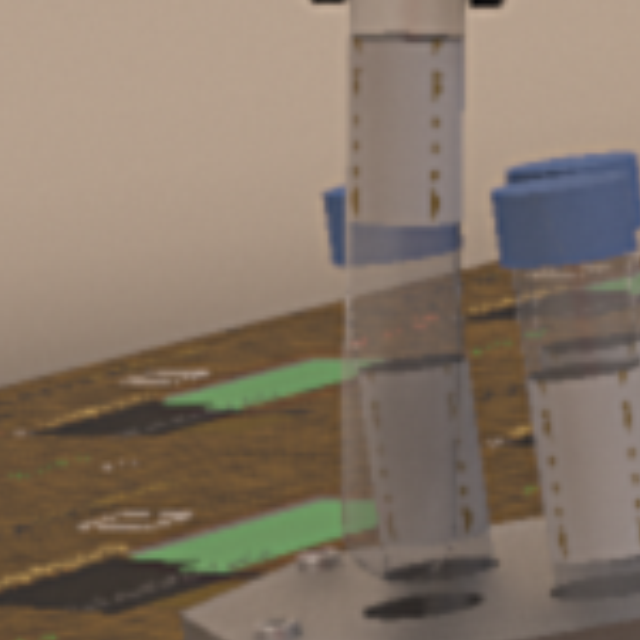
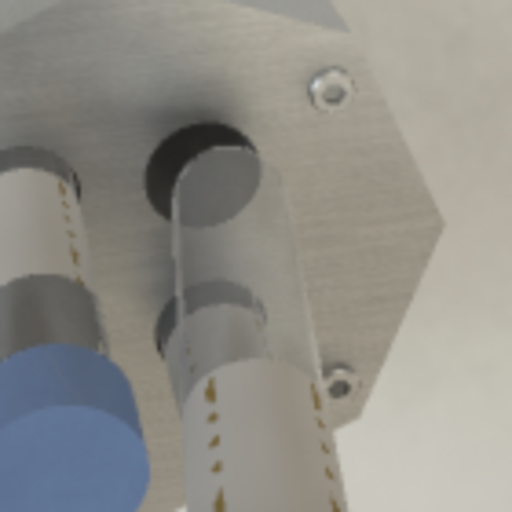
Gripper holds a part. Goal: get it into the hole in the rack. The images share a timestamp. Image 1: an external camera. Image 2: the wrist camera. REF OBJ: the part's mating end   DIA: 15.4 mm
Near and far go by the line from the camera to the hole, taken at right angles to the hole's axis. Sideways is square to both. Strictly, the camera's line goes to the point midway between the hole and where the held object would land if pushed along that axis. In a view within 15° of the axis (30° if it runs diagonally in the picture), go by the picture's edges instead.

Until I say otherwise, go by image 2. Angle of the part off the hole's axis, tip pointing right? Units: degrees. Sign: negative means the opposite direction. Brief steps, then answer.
Tip at [226, 174]
50 mm back along its center line: [256, 428]
If it were straight, that would be at [327, 419]
The difference has a component of 68.9 px left
At about 9.6 px/mm, that's 68.9 / 9.6 = 7.2 mm
Its rear end leans asin(7.2 / 50) = 8° that way, so its tip points right
Answer: 8
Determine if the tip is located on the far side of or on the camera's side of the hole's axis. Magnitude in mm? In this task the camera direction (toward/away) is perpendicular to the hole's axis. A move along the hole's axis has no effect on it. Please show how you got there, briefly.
Image 2: tip at [226, 174], hole at [203, 176]
Image 1: tip at [398, 579], hole at [423, 605]
Let g be the gap along the axis, d the offset away from image 2's camera, and s the offset to the right in image 2
s ≈ 3.1 mm
In image 2 it looks 1.0 mm out along the axis: 0.53 g + 0.85 d - 0.01 s = 1.0
In image 1 it looks 3.8 mm out along the axis: 0.98 g + 0.18 d - 0.03 s = 3.8
Solving: g = 4.2 mm, d = -1.4 mm
Answer: camera's side, 1.4 mm
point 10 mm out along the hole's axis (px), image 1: [413, 532]
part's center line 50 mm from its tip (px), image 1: [404, 209]
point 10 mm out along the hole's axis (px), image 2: [217, 214]
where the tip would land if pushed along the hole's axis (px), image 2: [220, 159]
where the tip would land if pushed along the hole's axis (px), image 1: [402, 611]
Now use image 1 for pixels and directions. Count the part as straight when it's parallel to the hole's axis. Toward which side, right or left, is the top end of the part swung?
right
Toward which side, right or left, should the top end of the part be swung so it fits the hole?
left
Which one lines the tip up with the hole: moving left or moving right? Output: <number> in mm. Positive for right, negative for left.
2.8
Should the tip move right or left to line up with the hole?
right
